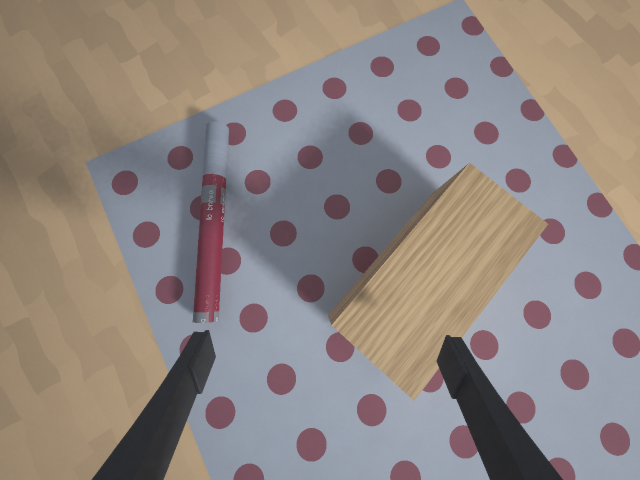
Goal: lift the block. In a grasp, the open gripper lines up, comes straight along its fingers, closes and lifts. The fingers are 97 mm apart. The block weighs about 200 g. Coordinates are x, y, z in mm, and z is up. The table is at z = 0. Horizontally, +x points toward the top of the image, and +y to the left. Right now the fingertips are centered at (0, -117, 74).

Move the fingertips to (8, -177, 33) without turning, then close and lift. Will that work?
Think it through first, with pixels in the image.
Open fingertips: (344, 315) and (511, 319)
Their height above the table: 33 mm
Way in: a finger hits the block at (347, 339).
Answer: No.

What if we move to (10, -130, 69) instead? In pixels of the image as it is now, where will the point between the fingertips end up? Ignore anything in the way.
(355, 320)

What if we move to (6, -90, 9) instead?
(282, 316)

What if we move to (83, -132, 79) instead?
(359, 158)

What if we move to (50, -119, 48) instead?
(328, 241)
